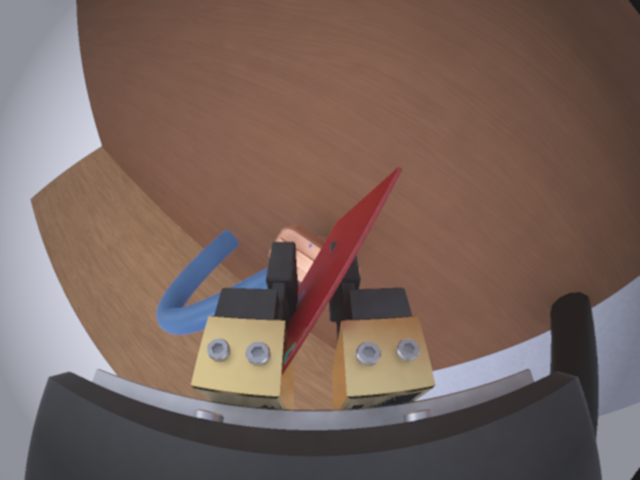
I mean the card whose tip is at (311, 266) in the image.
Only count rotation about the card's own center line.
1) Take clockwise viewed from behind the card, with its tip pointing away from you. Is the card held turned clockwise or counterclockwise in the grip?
Clockwise
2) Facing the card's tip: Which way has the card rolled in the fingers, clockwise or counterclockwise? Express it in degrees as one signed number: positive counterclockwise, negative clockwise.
31
